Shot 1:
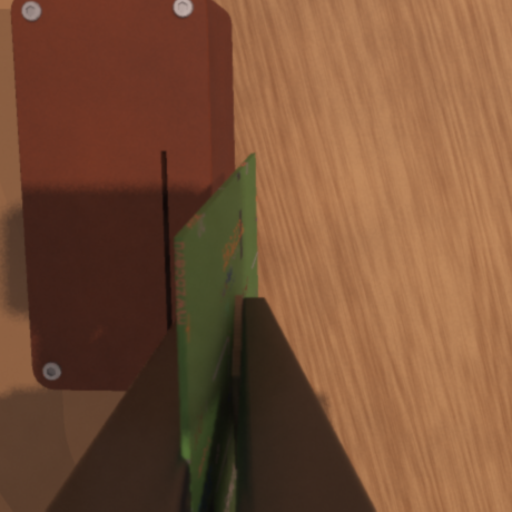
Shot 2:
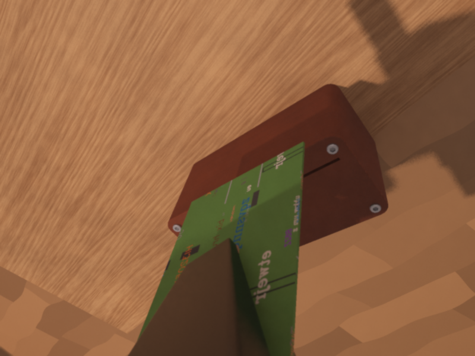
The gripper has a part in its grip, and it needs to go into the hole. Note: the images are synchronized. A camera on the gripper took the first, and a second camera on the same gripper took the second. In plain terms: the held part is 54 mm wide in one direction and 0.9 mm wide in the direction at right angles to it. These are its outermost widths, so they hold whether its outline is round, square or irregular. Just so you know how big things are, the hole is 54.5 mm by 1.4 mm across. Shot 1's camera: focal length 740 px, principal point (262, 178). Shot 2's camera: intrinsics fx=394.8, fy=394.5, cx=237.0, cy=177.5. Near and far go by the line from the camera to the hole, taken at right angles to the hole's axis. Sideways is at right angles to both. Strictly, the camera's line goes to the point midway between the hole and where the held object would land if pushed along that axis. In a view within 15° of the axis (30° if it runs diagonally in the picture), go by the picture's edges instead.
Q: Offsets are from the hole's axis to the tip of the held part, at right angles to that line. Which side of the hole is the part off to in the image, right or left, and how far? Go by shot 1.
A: Right, 19.2 mm

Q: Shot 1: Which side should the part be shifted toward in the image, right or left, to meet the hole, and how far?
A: Left, 19.2 mm

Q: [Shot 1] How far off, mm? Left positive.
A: -19.2 mm

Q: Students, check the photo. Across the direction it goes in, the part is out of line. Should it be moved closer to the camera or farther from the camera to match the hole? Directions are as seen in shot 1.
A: Farther

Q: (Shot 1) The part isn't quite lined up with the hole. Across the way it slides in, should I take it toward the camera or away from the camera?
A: away
